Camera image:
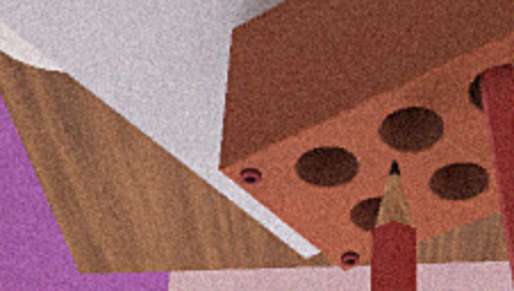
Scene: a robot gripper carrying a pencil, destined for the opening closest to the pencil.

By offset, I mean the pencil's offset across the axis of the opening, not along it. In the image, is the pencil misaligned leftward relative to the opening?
Yes
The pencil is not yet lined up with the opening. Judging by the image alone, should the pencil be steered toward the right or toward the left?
Toward the right
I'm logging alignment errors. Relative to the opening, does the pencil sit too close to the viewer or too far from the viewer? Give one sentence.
It sits too far from the viewer.
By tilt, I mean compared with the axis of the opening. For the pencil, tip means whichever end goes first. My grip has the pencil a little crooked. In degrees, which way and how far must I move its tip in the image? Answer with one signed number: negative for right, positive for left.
3°
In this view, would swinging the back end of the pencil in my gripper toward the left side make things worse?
Yes
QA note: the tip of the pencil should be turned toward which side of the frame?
Left
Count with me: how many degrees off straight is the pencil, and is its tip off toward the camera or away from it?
3 degrees, away from the camera.
